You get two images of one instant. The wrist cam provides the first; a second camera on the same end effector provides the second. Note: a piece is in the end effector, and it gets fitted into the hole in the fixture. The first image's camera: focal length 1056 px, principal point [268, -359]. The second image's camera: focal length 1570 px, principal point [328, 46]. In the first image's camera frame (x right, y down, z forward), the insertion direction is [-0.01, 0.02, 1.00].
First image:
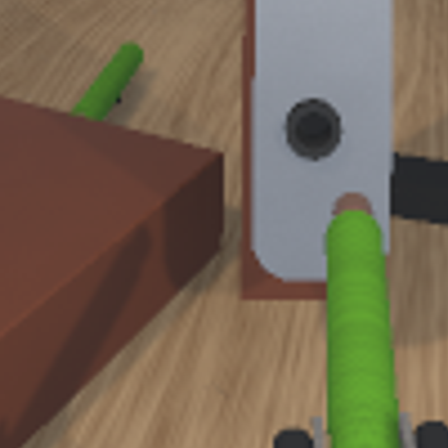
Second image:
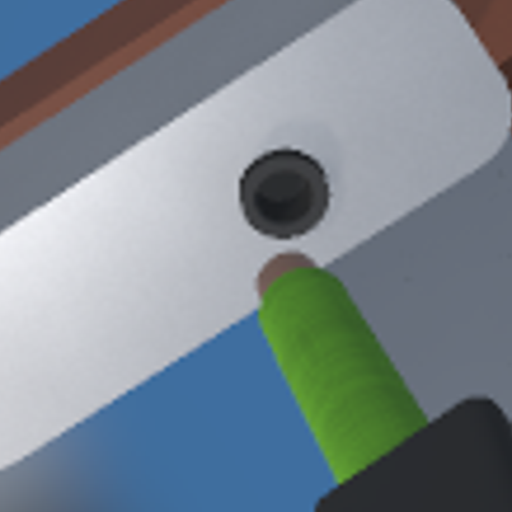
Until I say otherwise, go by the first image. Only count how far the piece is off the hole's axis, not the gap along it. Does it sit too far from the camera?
Yes.
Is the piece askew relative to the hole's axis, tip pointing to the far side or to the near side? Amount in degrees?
Near side, 7°
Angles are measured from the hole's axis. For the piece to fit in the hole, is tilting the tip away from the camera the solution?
Yes
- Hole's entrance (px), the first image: [313, 132]
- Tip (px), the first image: [352, 209]
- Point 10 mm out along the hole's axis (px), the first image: [316, 156]
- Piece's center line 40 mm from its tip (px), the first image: [363, 416]
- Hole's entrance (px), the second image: [285, 198]
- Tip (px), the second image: [287, 280]
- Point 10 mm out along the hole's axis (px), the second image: [294, 236]
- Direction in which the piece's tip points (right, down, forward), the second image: [-0.26, -0.29, 0.92]
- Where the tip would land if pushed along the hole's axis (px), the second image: [263, 166]
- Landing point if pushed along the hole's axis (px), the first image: [339, 133]
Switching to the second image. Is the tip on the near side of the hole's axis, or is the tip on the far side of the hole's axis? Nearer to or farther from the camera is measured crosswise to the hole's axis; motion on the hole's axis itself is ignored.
Near side
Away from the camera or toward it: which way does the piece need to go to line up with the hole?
away
